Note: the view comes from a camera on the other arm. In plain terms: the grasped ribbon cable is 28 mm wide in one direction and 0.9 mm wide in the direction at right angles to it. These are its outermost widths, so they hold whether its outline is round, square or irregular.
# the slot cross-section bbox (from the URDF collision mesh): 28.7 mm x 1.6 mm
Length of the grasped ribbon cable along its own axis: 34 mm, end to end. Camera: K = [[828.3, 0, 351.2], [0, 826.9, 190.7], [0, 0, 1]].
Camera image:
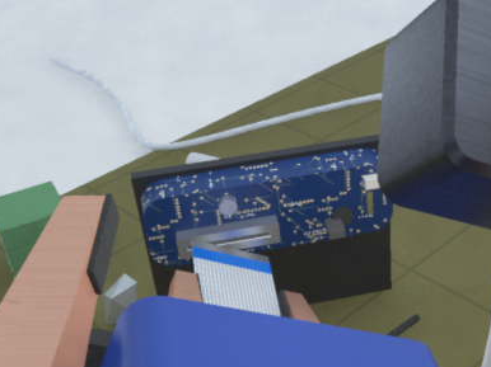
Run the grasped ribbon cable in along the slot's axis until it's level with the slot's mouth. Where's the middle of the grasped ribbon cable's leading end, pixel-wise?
(230, 247)

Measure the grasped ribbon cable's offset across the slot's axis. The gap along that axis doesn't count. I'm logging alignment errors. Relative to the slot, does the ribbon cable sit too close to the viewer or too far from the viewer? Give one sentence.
It sits too far from the viewer.

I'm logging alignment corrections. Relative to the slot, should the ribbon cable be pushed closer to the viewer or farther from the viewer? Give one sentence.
It should be pushed closer to the viewer.

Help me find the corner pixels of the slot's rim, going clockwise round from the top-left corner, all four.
(187, 246), (269, 232), (270, 236), (188, 250)

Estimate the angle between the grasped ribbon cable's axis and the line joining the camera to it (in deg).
36.4°

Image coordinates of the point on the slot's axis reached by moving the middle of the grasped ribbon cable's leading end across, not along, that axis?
(229, 243)

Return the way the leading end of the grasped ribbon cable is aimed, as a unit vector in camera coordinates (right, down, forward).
[-0.21, -0.53, 0.82]

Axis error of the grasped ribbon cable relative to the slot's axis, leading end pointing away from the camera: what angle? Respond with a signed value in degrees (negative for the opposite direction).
0.0

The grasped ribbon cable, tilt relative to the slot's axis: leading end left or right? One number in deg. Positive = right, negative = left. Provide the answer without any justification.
1.1

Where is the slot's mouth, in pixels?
(229, 241)

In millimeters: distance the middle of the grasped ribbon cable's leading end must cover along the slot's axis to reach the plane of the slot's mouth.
1.3 mm

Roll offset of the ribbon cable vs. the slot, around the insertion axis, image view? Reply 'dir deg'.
cw 26.8

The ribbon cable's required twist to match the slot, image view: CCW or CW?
CCW

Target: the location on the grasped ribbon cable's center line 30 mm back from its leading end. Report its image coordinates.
(239, 304)

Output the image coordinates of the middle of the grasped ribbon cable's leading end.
(230, 249)
